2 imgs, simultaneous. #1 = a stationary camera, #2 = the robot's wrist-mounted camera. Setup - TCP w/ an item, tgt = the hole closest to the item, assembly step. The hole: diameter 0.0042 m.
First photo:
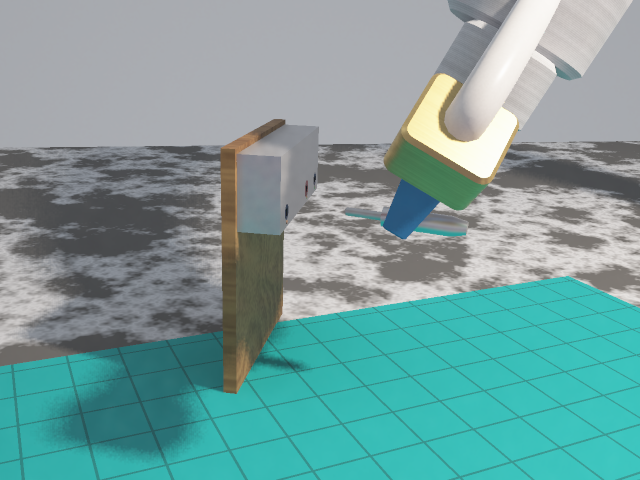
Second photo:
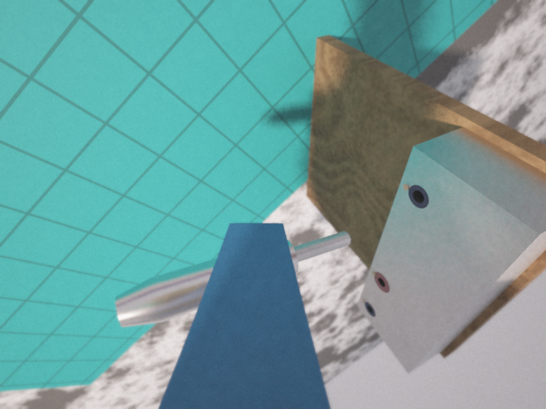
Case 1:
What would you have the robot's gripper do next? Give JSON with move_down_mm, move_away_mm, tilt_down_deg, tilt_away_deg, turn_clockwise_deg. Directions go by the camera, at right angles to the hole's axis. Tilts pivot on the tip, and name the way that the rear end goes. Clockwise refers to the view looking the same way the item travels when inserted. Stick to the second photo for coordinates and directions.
{"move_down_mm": -2.2, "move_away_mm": 1.2, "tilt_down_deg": 6, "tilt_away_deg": 7, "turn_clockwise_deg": 0}
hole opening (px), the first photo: (286, 211)
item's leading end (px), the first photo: (345, 211)
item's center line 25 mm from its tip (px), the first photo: (397, 218)
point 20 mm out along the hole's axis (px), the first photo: (328, 215)
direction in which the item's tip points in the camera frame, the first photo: [-0.95, -0.15, 0.28]
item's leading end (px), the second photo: (347, 237)
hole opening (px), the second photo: (418, 196)
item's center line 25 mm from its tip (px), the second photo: (263, 265)
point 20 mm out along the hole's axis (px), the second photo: (365, 220)
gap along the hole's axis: 28.0 mm
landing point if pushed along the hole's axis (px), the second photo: (424, 201)
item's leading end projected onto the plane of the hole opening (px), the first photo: (286, 206)

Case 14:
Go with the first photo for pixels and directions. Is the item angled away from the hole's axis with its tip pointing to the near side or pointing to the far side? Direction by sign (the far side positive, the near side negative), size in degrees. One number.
8

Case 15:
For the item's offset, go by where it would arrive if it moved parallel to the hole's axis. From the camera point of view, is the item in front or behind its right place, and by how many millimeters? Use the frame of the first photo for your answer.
In front, 0.7 mm

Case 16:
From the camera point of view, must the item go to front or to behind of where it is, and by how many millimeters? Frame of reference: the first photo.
To behind, 0.7 mm
